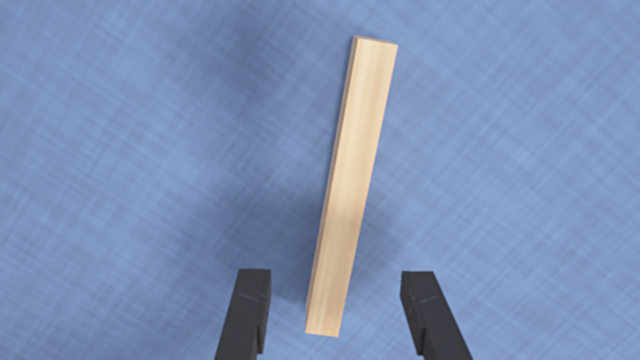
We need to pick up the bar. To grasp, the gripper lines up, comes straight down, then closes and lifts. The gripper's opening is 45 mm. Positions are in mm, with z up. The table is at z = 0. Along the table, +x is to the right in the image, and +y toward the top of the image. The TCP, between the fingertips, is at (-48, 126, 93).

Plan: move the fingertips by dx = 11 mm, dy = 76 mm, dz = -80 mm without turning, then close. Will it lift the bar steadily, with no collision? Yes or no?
Yes

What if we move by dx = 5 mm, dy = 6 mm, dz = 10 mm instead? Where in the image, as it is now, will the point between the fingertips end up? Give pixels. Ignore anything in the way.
(352, 282)

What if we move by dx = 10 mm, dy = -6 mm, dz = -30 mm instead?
(357, 258)
